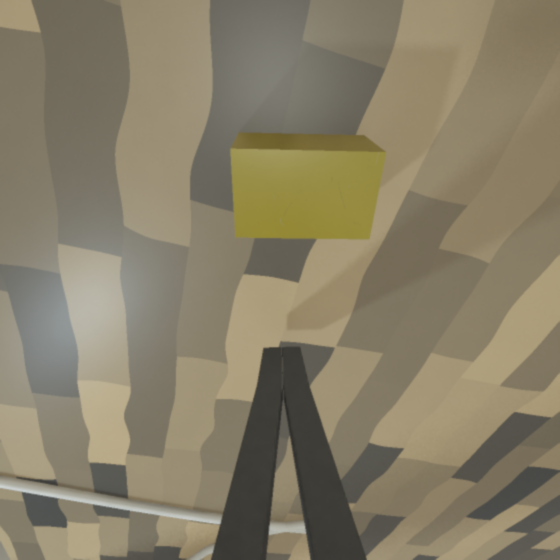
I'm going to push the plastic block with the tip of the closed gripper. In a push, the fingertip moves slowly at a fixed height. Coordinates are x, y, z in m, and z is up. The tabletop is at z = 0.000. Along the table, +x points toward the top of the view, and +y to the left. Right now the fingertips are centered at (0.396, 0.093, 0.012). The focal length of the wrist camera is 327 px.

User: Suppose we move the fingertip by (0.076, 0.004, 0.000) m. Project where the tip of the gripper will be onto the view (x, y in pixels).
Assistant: (269, 183)

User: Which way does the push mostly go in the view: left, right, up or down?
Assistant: up

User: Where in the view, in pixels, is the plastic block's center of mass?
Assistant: (302, 184)

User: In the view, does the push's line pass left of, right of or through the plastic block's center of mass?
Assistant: Left of it

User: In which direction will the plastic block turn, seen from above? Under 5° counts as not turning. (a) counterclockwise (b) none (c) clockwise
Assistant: c
